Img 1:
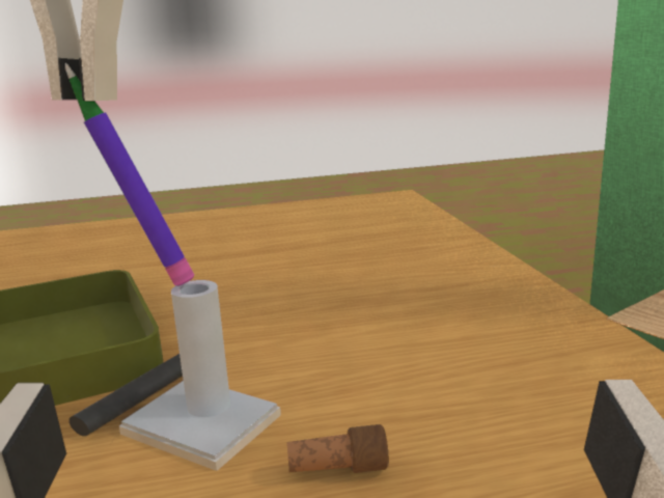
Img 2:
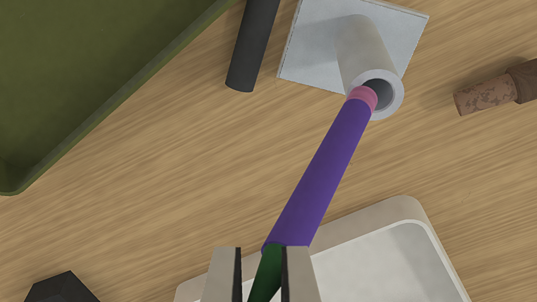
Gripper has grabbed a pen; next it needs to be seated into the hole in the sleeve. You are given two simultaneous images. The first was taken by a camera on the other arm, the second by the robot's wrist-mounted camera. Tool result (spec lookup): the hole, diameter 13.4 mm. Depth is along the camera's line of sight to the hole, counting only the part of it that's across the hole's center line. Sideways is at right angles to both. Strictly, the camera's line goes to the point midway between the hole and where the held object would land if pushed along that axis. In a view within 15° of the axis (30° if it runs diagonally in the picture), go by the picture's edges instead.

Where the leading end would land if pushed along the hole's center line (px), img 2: (362, 93)
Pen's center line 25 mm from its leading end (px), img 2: (345, 133)
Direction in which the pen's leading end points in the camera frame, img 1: [0.41, 0.87, 0.27]
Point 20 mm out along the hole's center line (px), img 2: (384, 122)
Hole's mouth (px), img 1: (194, 288)
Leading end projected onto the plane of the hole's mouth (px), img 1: (186, 287)
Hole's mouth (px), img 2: (375, 95)
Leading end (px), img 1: (185, 281)
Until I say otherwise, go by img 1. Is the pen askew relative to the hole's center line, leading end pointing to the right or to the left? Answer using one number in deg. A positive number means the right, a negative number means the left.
21
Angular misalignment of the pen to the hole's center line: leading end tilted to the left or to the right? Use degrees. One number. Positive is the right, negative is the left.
21
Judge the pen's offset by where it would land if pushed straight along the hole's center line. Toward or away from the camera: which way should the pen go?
Toward the camera
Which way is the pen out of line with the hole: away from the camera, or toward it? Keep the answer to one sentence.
It is out of line away from the camera.
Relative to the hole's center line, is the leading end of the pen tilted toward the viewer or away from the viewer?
Toward
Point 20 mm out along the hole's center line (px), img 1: (189, 247)
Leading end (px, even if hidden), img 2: (363, 97)
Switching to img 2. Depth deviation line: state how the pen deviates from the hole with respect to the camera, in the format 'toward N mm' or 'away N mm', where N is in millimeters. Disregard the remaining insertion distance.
toward 2 mm
